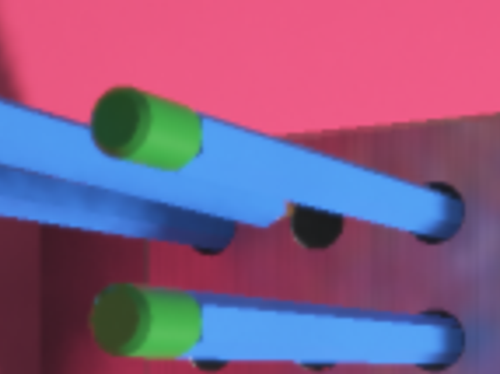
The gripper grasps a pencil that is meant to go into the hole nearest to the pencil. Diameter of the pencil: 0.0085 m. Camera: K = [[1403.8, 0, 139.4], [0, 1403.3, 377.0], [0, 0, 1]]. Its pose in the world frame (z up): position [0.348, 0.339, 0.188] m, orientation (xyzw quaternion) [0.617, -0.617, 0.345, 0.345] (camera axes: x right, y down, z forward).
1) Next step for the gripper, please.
It's lined up and straight, so slide it straight in.

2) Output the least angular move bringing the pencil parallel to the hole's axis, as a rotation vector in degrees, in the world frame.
[0, 0, 1]

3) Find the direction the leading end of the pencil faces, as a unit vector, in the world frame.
[-0.02, -1.00, 0.00]

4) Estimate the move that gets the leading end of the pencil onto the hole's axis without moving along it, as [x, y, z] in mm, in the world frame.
[-0.7, 0.0, 0.1]

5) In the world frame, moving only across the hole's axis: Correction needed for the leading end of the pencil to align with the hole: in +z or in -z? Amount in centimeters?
0.0 cm
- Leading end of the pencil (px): (294, 211)
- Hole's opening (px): (317, 220)
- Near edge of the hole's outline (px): (342, 226)
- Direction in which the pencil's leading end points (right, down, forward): [0.52, 0.02, 0.85]
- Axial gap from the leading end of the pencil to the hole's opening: 1.0 cm
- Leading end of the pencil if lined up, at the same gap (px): (295, 215)
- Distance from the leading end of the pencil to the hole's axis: 0.1 cm
